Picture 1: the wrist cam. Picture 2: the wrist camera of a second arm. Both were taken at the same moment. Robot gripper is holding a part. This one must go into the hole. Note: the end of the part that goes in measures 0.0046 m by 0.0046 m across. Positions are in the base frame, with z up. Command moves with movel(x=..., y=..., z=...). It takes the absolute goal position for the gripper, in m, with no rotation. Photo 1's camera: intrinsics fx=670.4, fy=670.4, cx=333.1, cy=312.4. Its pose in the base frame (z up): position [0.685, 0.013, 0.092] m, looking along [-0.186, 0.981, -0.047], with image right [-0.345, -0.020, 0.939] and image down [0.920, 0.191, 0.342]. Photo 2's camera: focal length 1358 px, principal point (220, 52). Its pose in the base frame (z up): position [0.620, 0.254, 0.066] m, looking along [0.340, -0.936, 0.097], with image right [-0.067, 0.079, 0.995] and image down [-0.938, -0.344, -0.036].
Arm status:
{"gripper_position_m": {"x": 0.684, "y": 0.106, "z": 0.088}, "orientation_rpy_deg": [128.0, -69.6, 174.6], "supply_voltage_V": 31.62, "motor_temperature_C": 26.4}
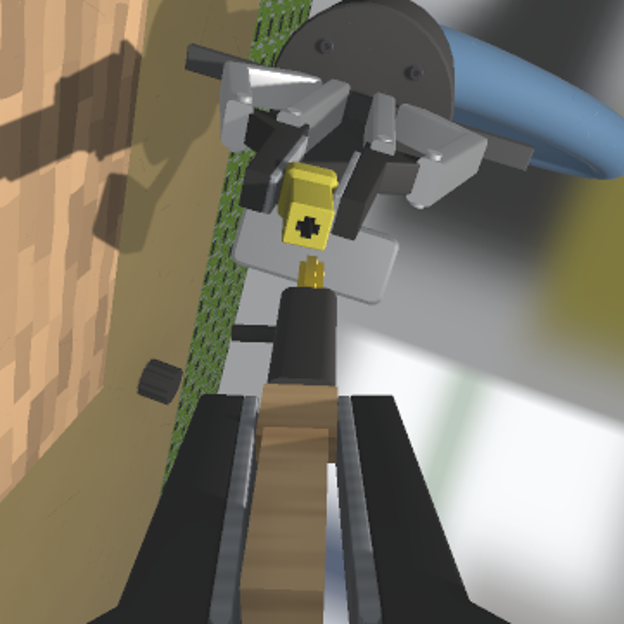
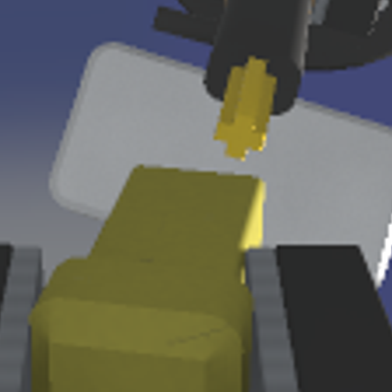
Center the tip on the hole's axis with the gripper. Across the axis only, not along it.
movel(x=0.686, y=0.108, z=0.088)
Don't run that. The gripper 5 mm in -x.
movel(x=0.679, y=0.106, z=0.088)
